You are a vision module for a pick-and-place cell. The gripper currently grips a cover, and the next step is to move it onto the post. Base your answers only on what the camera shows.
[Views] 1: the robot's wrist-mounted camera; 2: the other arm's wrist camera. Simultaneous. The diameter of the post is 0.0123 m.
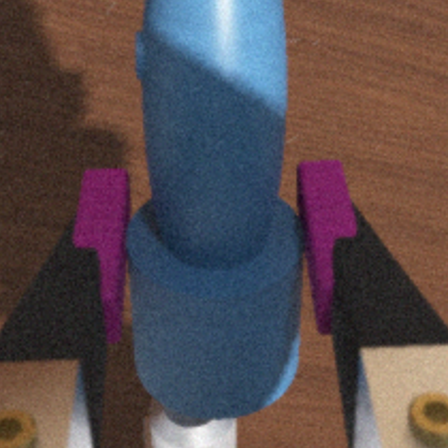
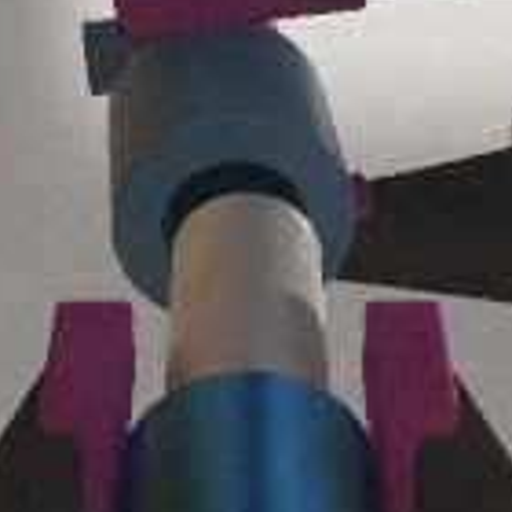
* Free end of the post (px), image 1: (191, 401)
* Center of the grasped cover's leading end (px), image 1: (216, 354)
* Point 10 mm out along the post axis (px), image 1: (189, 356)
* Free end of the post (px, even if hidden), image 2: (246, 243)
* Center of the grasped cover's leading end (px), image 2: (234, 225)
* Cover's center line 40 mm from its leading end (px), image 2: (204, 39)
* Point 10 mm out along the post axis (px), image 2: (245, 182)
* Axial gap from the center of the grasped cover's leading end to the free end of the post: 0.009 m
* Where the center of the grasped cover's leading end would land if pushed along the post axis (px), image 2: (234, 280)
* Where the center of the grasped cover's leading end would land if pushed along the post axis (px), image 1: (217, 393)
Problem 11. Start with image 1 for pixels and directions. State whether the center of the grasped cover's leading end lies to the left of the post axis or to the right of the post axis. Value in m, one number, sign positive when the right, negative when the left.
0.004
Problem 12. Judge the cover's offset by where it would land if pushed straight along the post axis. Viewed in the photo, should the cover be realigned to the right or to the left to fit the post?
Left
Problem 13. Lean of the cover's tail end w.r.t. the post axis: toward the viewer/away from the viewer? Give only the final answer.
Away
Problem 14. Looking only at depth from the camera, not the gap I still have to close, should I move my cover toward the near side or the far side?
Toward the near side.
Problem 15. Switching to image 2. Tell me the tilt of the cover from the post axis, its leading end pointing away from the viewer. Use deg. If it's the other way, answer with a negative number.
-1.2
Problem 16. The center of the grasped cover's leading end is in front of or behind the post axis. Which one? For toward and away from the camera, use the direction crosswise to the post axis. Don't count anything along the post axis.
Behind
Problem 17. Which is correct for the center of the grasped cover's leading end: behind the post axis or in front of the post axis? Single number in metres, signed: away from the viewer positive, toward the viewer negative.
0.004
